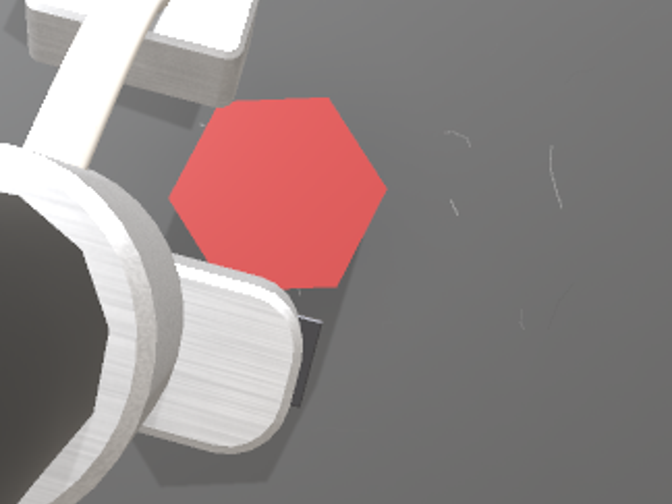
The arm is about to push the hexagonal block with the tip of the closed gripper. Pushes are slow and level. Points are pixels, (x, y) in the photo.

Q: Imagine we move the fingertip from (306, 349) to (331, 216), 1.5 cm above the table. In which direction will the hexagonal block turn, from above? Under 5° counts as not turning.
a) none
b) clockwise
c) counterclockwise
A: c
